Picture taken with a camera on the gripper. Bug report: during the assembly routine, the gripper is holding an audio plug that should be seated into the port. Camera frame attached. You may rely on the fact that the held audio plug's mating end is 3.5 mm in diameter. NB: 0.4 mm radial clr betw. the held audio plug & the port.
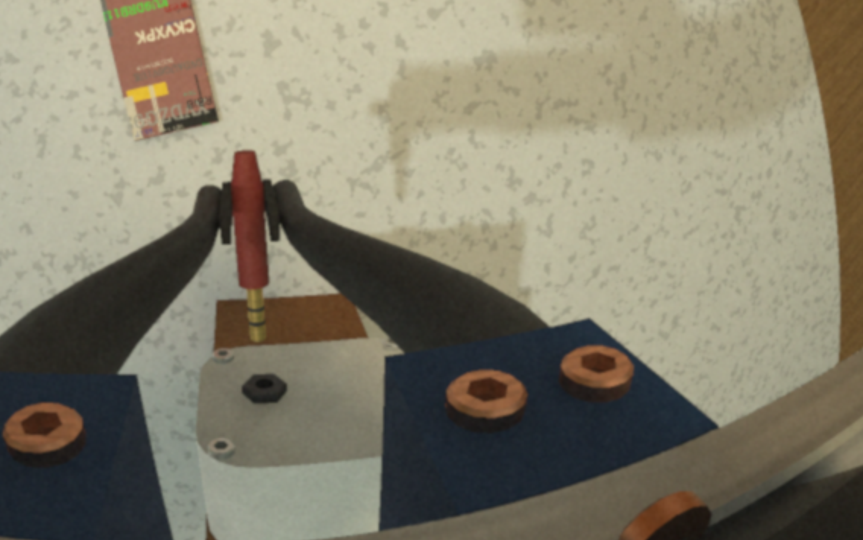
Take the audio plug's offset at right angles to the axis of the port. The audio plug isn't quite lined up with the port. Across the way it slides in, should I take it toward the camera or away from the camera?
toward
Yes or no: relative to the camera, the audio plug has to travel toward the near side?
Yes
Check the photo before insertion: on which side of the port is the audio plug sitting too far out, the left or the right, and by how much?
The left, 1 mm
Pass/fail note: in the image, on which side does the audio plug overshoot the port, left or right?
Left
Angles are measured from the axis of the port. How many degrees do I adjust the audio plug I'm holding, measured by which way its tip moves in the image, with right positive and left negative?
-2°
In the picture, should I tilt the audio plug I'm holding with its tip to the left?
Yes
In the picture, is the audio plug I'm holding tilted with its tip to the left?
No
